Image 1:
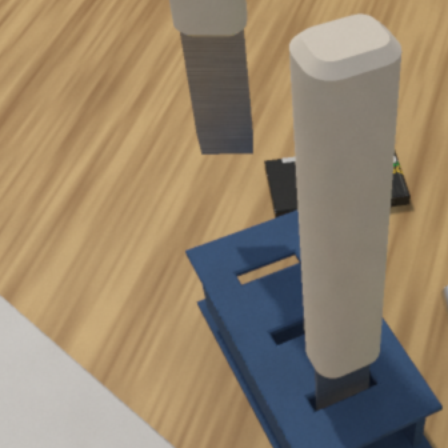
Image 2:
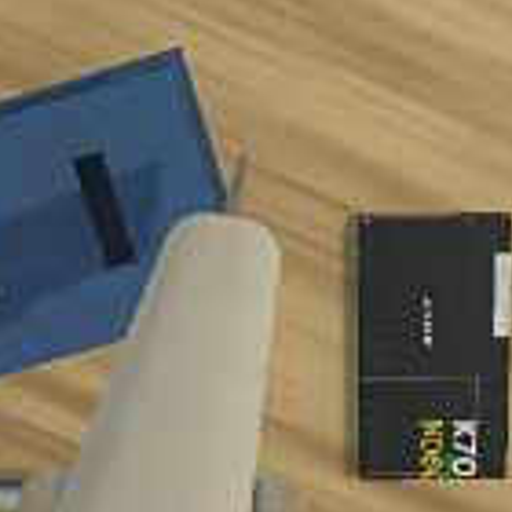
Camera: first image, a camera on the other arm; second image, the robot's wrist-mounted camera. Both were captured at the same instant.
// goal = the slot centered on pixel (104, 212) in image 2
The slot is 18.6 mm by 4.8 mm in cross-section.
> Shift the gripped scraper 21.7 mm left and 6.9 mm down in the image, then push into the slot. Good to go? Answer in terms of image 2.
Not yet. Roll the gripped scraper 24° counterclockwise, as seen from its rear end. Then make that move, and push it straight in.
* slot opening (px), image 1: (268, 267)
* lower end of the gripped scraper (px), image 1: (227, 153)
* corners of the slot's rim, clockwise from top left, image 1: (235, 272), (294, 250), (301, 262), (242, 284)
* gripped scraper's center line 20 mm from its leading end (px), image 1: (220, 96)
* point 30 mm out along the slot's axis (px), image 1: (260, 193)
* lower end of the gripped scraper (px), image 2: (238, 203)
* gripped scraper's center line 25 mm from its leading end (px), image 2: (227, 246)
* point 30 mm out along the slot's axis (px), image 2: (82, 258)
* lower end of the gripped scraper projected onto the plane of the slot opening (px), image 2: (241, 169)
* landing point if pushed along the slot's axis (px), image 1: (236, 215)
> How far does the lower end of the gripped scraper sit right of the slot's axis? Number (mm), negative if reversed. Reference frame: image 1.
-7.4
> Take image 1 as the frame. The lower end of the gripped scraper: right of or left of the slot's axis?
left
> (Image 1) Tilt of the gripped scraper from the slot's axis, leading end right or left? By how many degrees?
left, 1°
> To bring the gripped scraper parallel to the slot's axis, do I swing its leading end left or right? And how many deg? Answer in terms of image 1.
right, 1°
